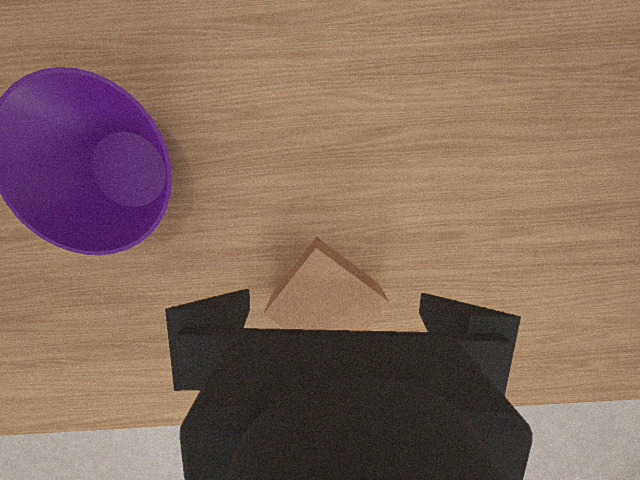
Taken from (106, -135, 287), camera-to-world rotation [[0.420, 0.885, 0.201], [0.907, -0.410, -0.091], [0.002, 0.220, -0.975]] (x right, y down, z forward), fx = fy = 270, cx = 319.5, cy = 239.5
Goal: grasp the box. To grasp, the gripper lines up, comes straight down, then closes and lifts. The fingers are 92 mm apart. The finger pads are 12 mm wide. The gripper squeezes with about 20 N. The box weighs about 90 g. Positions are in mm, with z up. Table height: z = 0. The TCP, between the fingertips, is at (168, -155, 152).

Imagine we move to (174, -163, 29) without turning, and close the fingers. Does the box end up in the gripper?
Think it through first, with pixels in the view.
Open fingertips: (276, 253) and (369, 256)
Their height above the table: 29 mm
Way in: clear.
The fingers overlap it by 19 mm from their tips.
They meet a corner or a slope.
That's too steep for friction to hold.
Answer: No

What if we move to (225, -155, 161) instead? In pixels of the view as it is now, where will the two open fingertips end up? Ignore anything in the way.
(294, 393) and (461, 396)

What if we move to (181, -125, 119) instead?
(310, 276) and (450, 279)

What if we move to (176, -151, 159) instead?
(259, 315) and (436, 319)

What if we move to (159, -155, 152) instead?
(241, 283) and (413, 287)
